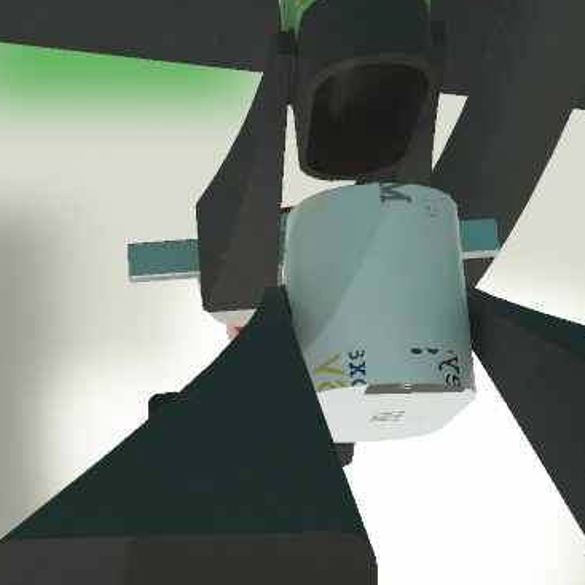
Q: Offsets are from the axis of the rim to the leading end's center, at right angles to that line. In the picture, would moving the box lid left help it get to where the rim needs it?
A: No
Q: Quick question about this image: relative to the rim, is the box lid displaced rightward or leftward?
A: It's displaced leftward.
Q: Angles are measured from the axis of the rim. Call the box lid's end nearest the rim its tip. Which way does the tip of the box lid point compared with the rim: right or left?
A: Right
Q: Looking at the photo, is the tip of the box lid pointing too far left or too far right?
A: It's pointing too far right.
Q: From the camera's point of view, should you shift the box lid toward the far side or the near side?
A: The near side
